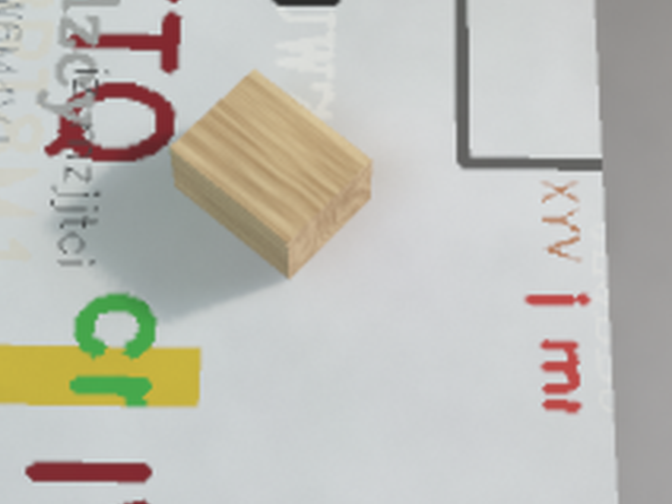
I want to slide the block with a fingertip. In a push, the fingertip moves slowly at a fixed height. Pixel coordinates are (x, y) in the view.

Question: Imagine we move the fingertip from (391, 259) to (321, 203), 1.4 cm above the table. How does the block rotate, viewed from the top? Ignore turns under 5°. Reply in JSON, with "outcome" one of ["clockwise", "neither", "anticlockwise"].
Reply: {"outcome": "neither"}
